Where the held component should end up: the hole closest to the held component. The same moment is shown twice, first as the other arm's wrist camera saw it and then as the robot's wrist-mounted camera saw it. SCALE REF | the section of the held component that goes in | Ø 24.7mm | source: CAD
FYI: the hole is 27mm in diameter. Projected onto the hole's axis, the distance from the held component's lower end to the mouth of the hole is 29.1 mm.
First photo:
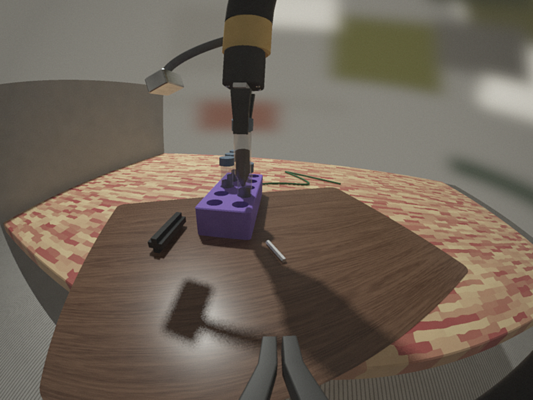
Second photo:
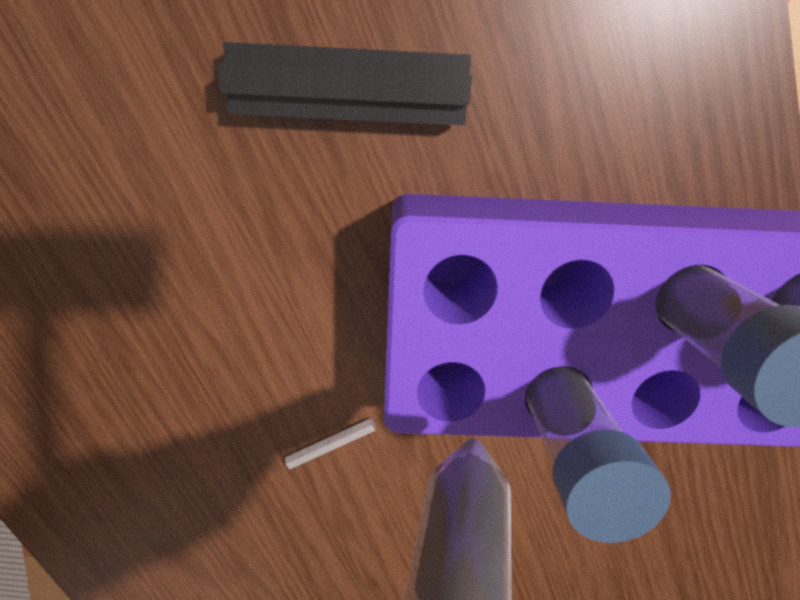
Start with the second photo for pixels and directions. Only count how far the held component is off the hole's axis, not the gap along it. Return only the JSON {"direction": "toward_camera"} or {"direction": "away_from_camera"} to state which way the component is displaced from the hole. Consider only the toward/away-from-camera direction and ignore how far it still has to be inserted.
{"direction": "away_from_camera"}

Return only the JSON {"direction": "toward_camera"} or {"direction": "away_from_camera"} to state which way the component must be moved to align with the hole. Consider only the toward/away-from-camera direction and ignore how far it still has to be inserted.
{"direction": "toward_camera"}

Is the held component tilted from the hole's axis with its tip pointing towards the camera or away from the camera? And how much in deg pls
Away, 3°

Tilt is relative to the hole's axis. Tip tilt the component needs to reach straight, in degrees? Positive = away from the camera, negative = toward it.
-3°

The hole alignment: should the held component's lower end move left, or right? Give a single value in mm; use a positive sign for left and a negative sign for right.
+4.1

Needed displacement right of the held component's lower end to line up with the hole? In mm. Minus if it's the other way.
-4.1

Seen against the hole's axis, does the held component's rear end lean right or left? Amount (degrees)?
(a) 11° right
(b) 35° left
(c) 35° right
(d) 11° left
d
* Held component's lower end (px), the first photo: [242, 186]
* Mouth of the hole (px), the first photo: [240, 204]
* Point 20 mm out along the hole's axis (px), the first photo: [240, 192]
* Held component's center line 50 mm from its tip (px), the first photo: [242, 156]
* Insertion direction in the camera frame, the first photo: [-0.05, 0.93, 0.36]
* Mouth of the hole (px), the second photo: [451, 392]
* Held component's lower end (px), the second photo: [473, 446]
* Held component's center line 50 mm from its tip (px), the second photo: [461, 567]
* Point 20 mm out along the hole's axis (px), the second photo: [456, 422]
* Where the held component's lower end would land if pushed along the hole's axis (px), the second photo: [463, 400]
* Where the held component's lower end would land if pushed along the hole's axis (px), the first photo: [242, 203]

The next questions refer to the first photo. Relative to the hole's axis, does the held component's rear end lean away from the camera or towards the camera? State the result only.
Towards

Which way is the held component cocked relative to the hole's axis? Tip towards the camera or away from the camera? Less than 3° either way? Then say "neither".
Away
